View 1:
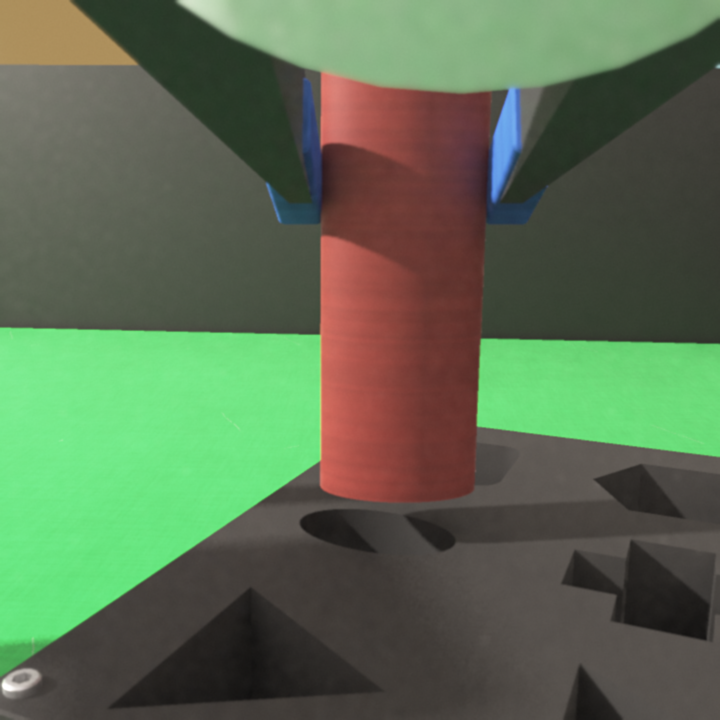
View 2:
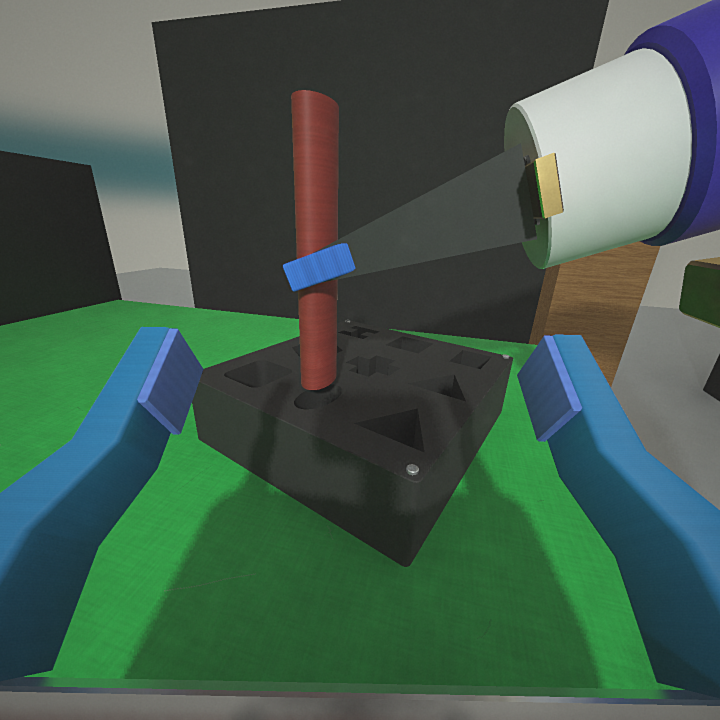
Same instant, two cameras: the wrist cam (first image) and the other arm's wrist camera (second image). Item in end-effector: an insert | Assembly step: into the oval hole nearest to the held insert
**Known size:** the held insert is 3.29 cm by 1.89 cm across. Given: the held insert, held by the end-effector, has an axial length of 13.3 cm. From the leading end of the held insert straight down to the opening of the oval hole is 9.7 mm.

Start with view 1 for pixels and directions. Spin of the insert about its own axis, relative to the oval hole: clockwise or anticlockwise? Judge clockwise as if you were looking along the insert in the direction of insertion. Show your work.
Across its tip, its midline runs from (321, 484) to (473, 487)
Matched to the oval hole, that would run from (328, 474) to (470, 497)
So it's rolled about 22° anticlockwise
So: anticlockwise
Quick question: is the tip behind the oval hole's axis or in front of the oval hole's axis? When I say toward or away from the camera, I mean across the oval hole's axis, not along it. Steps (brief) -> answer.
View 1: tip at (397, 485), oval hole at (375, 530)
View 2: tip at (319, 377), oval hole at (319, 395)
Let g be the gap along the axis, d the offset away from view 1's camera, and s the offset to the right in view 1
s ≈ 4.4 mm
In view 1 it looks 9.4 mm out along the axis: 0.92 g + 0.4 d - 0.01 s = 9.4
In view 2 it looks 0.3 mm across the axis (right is positive): -0.94 d + 0.35 s = 0.3
Solving: g = 9.7 mm, d = 1.3 mm
So: behind
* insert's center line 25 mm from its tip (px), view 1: (399, 371)
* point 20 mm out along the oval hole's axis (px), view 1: (377, 441)
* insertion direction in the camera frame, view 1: [-0.01, 0.98, 0.21]
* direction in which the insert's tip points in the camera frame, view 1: [-0.01, 0.98, 0.21]
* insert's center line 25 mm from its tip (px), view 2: (318, 337)
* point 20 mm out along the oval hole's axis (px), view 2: (318, 364)
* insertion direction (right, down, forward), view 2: [-0.03, 0.93, 0.38]
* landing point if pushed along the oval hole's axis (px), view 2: (319, 392)
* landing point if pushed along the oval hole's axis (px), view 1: (396, 528)
